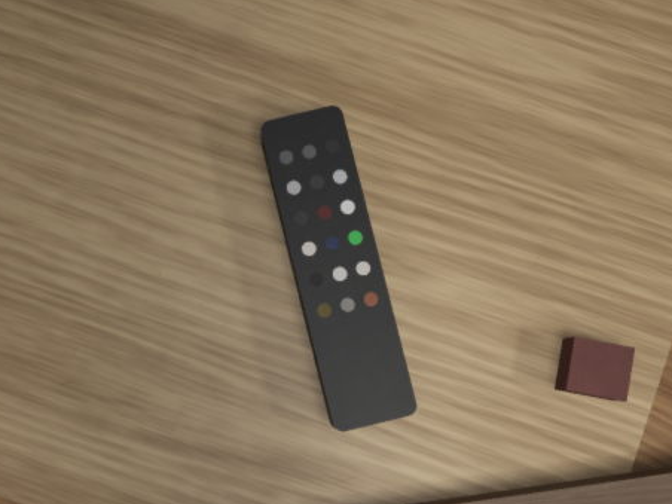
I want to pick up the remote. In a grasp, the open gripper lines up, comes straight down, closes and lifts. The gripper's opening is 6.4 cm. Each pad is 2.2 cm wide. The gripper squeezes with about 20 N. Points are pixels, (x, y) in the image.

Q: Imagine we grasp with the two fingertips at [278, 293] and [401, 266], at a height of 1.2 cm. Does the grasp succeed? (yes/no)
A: yes
